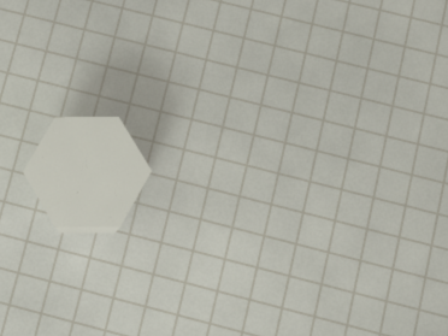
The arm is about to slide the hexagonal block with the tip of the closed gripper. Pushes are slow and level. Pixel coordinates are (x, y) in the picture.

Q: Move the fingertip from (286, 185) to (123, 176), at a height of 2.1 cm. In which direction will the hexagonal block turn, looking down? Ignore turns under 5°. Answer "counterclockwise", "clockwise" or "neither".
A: neither
